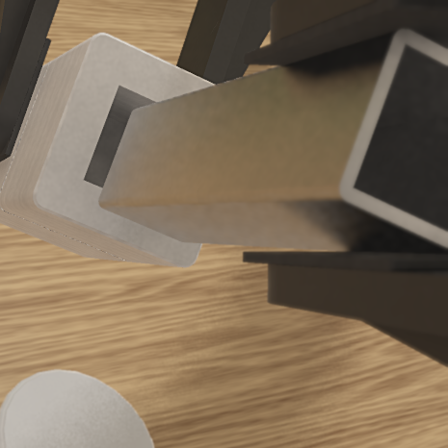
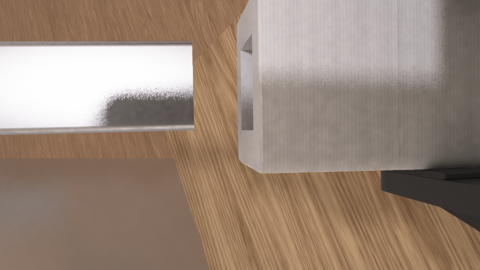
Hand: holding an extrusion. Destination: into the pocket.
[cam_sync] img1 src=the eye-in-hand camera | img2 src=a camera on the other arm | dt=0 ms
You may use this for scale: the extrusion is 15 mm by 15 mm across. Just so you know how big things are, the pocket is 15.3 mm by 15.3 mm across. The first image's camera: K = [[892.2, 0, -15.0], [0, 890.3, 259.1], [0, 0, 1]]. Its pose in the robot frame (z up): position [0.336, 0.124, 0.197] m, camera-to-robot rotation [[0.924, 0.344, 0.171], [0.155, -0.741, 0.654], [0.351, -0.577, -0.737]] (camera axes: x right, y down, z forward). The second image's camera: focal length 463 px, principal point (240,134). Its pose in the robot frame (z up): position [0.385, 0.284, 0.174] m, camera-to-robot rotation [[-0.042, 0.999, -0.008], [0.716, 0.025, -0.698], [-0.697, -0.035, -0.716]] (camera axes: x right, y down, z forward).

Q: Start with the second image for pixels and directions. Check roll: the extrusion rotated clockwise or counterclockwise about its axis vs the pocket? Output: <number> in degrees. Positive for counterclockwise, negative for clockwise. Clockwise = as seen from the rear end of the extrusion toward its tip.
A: -0.2
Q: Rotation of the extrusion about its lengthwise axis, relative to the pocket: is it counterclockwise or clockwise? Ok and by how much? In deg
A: Clockwise, 0.2°
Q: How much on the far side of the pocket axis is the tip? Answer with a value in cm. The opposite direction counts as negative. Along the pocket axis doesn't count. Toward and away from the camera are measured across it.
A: 0.44
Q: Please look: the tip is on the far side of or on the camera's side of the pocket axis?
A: Far side
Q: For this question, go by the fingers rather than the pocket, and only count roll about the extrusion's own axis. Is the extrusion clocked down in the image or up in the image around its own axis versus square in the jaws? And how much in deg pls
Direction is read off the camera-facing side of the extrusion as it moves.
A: Down, 21.3°
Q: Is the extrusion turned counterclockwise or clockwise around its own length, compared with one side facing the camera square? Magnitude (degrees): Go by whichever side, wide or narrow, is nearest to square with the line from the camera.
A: Counterclockwise, 4.8°
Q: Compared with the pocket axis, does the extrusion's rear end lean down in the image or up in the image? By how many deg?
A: Down, 0.6°
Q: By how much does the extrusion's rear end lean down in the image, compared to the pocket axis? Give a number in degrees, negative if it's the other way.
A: 0.6
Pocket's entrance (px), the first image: (145,151)
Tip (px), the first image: (161,176)
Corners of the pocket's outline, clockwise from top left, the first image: (119,85), (206,124), (171,217), (83,179)
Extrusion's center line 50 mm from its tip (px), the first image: (409,149)
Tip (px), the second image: (192,88)
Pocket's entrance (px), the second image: (246,86)
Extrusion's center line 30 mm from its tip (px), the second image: (19,91)
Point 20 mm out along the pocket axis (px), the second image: (129,86)
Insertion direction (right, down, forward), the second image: [0.99, -0.02, 0.12]
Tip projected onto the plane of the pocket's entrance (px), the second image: (243,88)
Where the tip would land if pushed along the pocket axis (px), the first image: (135,179)
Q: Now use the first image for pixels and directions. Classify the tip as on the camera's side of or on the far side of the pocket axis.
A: Camera's side
